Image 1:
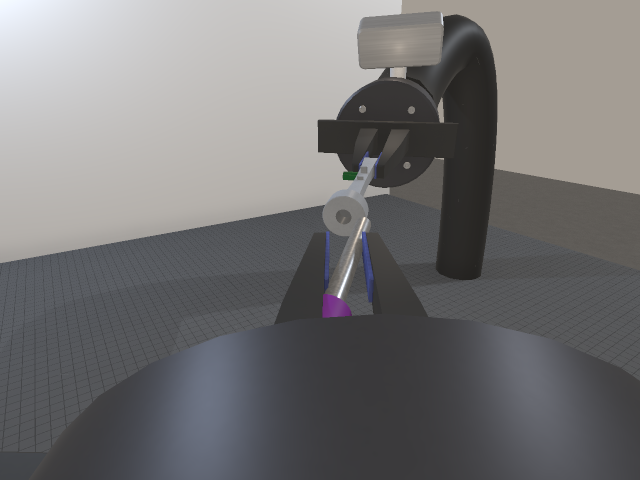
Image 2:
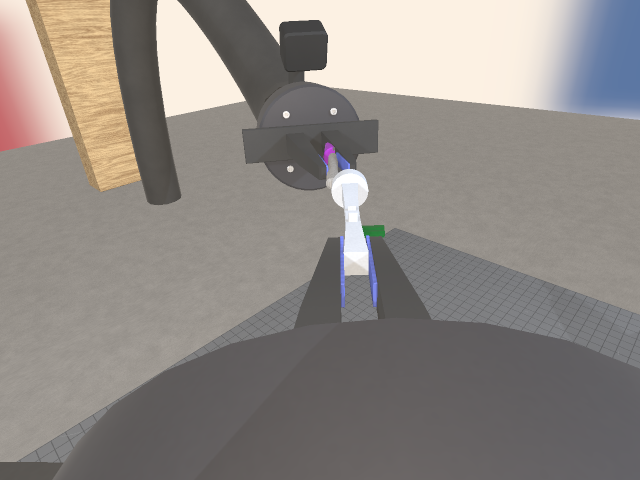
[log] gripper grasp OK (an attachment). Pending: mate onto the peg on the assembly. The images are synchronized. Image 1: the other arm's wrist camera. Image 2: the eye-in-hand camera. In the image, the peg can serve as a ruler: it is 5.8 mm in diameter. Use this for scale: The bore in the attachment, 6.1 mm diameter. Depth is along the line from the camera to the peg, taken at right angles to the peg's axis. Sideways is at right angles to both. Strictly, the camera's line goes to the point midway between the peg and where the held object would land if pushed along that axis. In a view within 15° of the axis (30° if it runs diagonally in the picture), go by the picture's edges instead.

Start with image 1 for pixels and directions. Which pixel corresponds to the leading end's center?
[343, 216]

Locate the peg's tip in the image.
[363, 223]

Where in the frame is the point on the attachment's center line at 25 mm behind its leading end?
[354, 195]

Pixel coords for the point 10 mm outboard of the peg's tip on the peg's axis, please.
[367, 213]

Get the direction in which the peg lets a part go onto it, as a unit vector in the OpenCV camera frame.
[-0.24, 0.42, -0.87]

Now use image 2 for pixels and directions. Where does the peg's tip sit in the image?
[331, 184]

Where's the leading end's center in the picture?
[349, 186]

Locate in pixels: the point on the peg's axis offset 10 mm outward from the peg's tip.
[331, 190]

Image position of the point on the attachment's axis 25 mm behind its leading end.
[350, 203]

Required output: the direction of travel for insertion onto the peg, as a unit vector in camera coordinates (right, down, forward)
[0.04, -0.42, 0.91]

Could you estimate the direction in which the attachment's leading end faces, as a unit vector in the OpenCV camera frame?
[0.04, -0.42, 0.91]

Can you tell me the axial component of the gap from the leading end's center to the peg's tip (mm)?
4.0

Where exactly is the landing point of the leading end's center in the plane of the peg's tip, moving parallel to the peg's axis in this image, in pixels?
[349, 183]

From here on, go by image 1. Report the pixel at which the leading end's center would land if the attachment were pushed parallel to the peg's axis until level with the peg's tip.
[341, 220]
